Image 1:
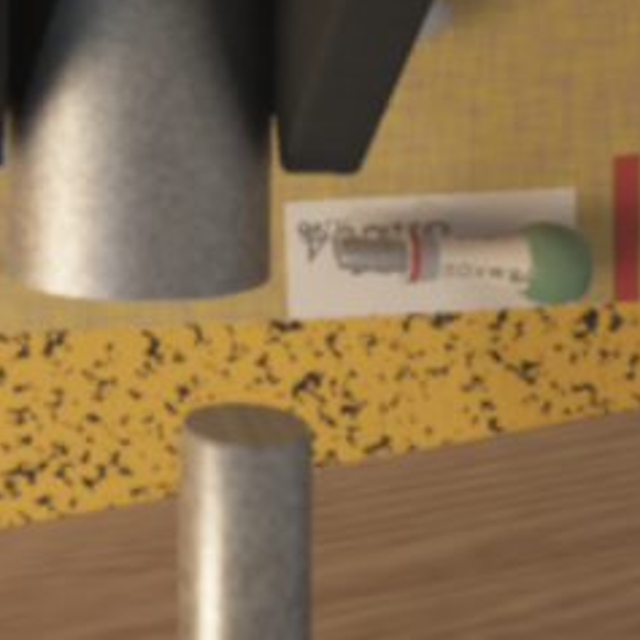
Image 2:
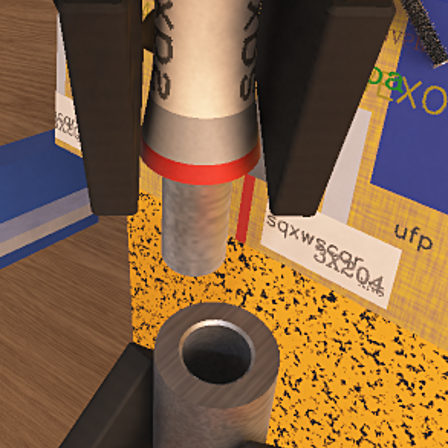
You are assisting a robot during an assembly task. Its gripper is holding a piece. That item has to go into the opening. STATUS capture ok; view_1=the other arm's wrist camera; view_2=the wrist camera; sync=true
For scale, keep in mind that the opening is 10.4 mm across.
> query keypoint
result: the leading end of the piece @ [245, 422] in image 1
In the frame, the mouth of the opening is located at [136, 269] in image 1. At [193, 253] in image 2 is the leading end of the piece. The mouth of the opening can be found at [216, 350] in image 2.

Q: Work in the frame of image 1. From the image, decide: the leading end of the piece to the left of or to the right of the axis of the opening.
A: right
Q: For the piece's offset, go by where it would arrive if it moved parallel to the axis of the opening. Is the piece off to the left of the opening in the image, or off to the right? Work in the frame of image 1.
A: It's off to the right.
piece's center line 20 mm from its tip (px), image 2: [199, 143]
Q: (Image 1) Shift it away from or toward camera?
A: Toward
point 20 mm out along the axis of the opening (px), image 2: [226, 252]
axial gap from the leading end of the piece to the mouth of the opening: 11.7 mm
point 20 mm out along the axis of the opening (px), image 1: [133, 559]
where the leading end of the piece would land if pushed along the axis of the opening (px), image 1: [247, 261]
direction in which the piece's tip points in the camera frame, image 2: [-0.02, 0.84, 0.54]
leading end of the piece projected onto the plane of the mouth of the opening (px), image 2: [190, 307]
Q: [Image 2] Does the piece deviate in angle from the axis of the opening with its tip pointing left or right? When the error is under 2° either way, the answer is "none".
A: none
